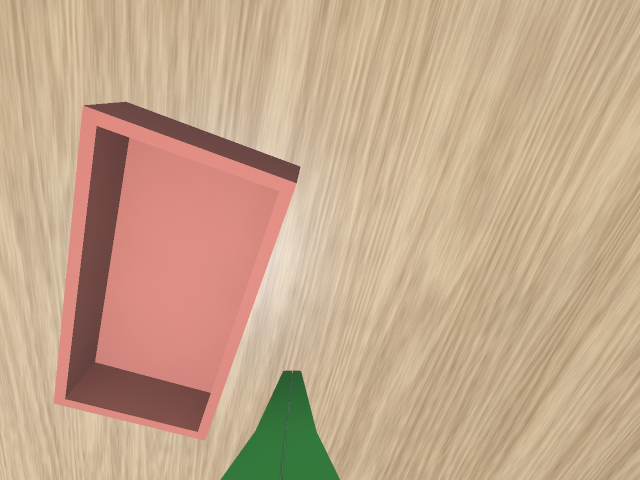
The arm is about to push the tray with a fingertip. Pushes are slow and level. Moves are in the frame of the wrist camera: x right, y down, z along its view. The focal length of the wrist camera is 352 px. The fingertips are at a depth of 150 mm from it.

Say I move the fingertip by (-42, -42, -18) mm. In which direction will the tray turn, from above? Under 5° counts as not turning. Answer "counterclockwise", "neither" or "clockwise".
neither
